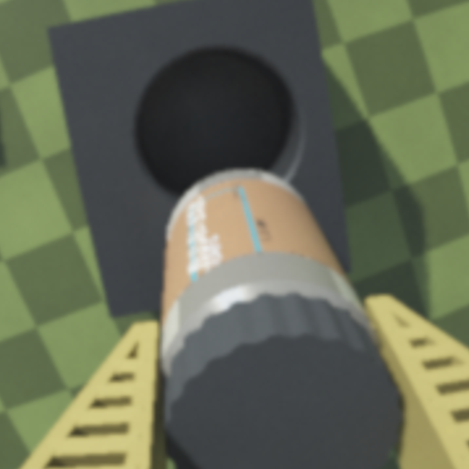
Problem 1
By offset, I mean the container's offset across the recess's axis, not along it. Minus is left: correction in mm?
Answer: -5 mm
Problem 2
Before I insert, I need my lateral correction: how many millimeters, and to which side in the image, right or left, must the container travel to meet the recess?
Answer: 5 mm, left
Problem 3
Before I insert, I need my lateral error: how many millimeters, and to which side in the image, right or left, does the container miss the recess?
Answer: 5 mm, right
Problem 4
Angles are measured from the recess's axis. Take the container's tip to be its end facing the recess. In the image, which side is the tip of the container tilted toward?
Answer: Right
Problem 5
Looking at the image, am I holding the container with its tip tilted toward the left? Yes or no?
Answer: No
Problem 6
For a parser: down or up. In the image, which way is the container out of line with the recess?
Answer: down
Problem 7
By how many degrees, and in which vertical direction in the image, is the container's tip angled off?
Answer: 7° up
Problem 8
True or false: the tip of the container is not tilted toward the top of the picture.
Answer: False
